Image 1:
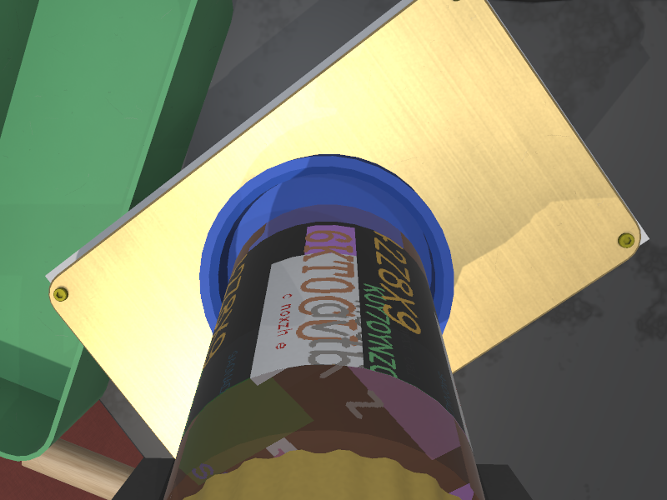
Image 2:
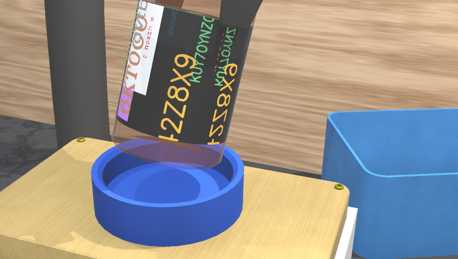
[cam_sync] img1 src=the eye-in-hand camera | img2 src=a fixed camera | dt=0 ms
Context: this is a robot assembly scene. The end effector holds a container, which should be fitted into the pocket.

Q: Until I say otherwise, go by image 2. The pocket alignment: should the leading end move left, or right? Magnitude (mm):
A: right, 0.7 mm

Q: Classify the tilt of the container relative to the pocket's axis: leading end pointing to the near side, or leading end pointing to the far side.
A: near side

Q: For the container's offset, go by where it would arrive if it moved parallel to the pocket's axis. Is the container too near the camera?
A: No

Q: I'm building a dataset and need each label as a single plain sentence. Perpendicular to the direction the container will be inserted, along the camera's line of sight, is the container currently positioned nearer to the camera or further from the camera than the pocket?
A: It is positioned further from the camera.
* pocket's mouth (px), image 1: (325, 284)
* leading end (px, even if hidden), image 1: (328, 290)
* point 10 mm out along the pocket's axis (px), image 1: (322, 294)
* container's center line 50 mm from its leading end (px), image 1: (325, 434)
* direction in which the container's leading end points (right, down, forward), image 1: [0.01, -0.45, 0.89]
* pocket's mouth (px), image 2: (168, 166)
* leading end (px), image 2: (166, 151)
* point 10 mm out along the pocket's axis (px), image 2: (167, 146)
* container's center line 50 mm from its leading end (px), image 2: (190, 39)
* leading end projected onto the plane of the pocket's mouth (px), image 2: (166, 165)
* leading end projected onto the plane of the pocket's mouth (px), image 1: (330, 284)

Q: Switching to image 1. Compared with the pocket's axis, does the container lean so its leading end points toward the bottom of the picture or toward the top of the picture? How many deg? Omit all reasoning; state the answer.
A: up, 17 degrees
